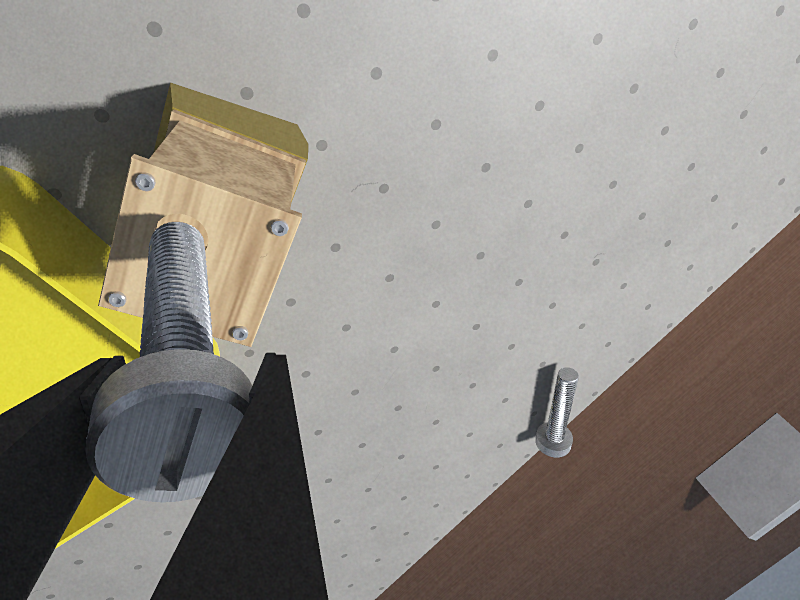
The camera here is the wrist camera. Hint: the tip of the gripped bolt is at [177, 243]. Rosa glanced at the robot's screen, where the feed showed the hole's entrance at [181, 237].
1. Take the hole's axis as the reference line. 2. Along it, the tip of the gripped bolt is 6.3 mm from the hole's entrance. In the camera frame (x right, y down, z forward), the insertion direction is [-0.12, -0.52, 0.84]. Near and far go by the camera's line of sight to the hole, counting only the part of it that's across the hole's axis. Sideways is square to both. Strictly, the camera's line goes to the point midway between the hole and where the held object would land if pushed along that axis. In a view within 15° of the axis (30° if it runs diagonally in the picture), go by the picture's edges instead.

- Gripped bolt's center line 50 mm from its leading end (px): [177, 335]
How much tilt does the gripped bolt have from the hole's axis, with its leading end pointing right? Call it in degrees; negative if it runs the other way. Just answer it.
-10.2
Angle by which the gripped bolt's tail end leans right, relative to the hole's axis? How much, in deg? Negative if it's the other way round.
10.2
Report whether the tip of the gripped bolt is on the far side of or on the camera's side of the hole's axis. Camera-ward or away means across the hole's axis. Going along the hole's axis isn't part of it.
Camera's side
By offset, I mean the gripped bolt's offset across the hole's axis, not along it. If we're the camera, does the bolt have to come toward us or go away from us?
away from us
